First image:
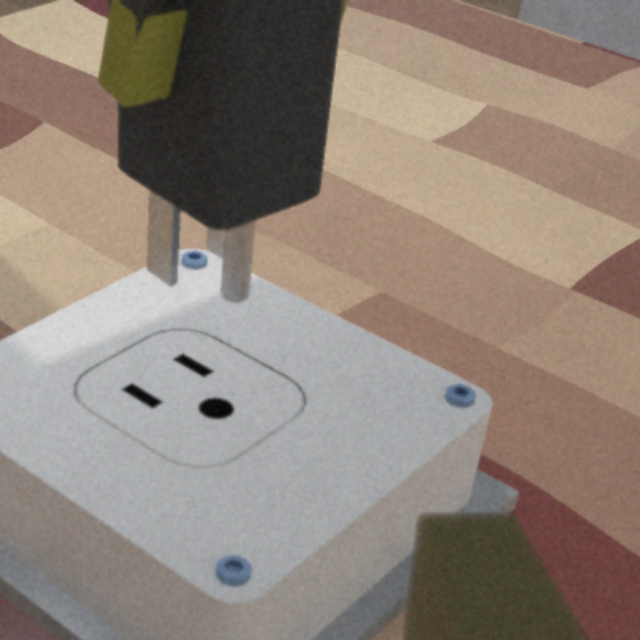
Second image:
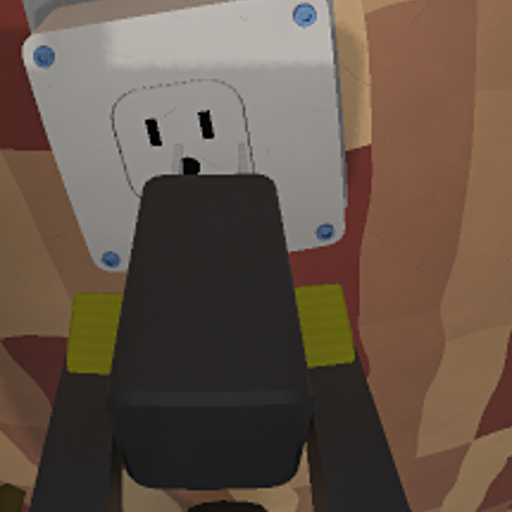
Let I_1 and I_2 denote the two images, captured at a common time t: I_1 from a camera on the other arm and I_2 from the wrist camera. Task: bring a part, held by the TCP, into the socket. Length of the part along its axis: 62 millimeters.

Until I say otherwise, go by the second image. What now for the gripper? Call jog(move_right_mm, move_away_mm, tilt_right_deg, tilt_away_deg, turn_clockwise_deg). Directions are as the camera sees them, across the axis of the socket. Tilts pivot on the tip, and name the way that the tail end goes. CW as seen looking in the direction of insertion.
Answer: jog(-6.2, 4.2, 0, 0, -9)
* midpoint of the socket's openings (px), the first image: x=190, y=393
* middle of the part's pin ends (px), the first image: x=211, y=280
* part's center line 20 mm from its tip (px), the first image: x=218, y=170
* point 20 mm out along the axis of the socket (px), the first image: x=195, y=292
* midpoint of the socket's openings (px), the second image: x=183, y=147
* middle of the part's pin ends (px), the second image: x=210, y=176
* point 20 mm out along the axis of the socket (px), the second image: x=179, y=197
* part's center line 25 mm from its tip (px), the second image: x=210, y=259
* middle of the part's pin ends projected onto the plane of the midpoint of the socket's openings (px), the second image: x=210, y=133
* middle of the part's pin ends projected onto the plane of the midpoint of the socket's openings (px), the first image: x=205, y=369

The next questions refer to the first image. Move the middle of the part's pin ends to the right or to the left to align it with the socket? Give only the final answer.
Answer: left

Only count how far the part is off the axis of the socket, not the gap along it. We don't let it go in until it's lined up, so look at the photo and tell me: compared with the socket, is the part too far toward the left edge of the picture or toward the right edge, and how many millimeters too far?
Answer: Toward the right edge, 2.4 mm
